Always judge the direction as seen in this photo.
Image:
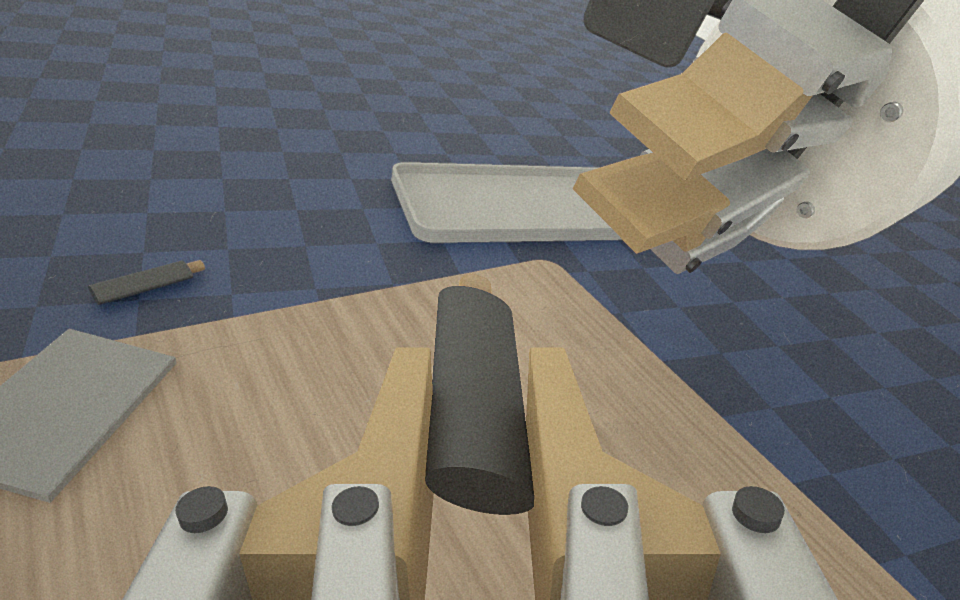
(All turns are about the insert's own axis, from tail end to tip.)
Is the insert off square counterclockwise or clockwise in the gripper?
clockwise
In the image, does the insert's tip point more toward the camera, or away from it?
away
